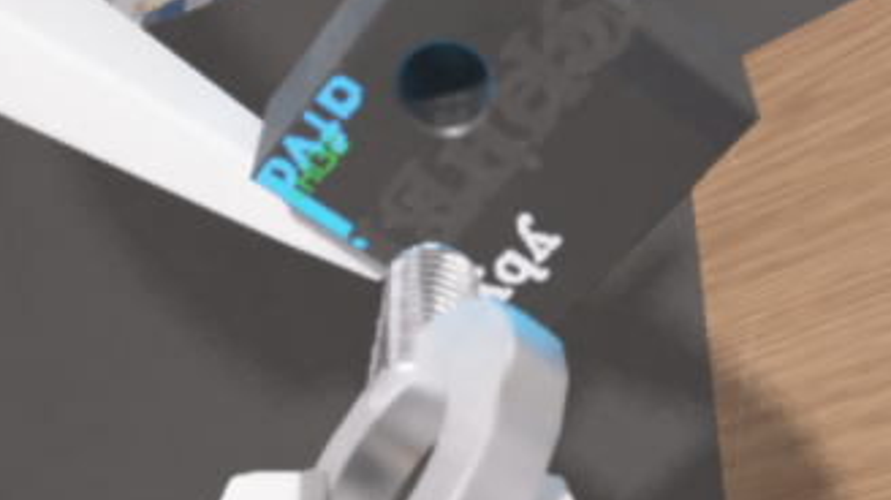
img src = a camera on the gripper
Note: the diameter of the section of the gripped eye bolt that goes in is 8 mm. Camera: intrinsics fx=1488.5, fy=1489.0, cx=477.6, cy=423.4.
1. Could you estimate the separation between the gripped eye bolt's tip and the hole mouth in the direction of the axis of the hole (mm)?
16.7 mm
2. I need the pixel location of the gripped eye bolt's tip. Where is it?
[433, 282]
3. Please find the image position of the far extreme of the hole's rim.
[442, 131]
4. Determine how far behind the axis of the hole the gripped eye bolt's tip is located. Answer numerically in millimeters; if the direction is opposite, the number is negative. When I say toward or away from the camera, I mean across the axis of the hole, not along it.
+9.8
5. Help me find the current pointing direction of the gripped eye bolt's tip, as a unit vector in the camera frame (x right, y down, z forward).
[0.05, -0.62, 0.78]
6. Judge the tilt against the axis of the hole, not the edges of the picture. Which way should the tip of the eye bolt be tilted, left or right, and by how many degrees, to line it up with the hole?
Left, 3 degrees
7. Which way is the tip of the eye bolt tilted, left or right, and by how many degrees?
Right, 3 degrees
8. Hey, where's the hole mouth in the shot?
[444, 89]
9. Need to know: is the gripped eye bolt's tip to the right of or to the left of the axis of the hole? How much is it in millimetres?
left, 0.2 mm
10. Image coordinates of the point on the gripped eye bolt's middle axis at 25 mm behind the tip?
[408, 470]
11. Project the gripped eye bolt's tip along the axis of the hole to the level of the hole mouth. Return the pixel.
[438, 185]
